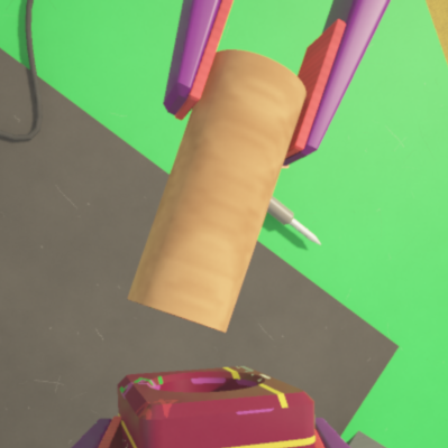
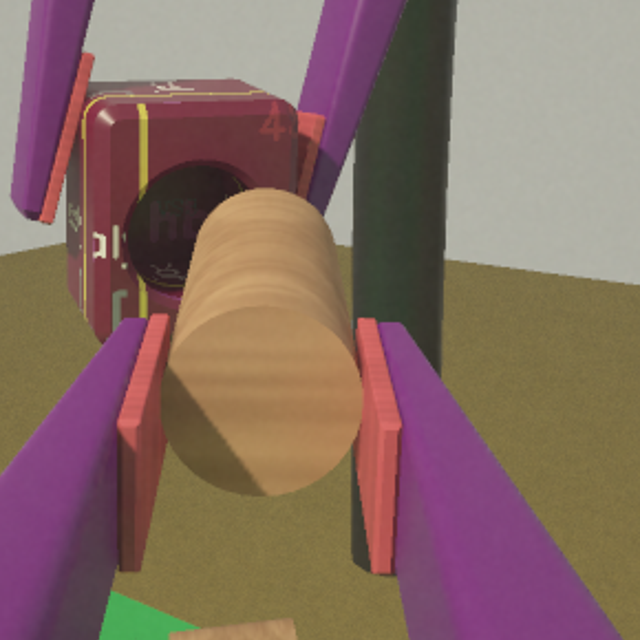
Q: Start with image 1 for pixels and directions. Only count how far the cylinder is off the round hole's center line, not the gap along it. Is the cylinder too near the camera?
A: Yes

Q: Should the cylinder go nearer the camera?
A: No

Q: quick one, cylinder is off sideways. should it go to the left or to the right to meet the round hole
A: to the right

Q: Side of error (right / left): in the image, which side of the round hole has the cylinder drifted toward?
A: Left

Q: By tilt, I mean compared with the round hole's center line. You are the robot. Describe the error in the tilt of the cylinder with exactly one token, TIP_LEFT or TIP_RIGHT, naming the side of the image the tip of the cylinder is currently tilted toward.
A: TIP_LEFT

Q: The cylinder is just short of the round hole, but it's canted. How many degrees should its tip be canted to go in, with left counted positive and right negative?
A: -20°

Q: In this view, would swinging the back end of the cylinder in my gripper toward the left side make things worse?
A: No

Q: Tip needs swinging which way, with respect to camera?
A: Away from the camera.
